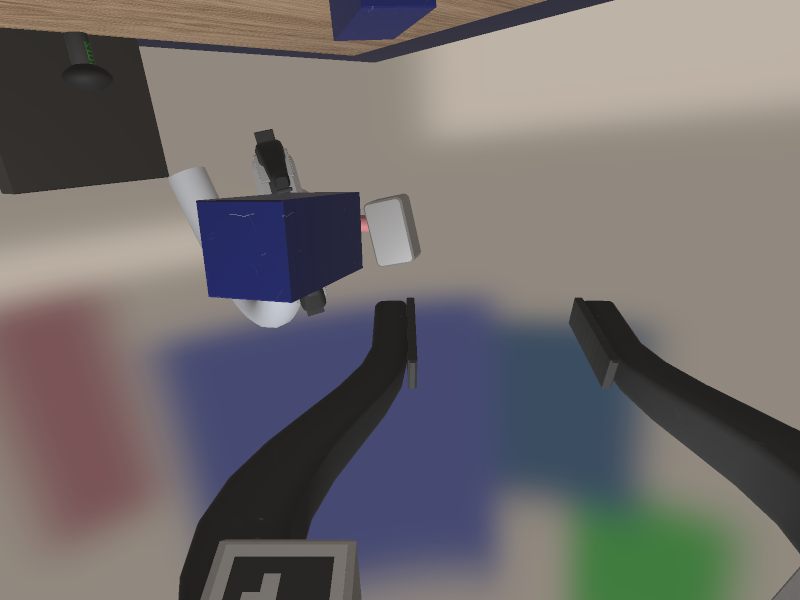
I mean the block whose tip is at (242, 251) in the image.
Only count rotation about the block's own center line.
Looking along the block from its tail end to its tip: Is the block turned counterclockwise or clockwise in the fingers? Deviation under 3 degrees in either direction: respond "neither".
Counterclockwise
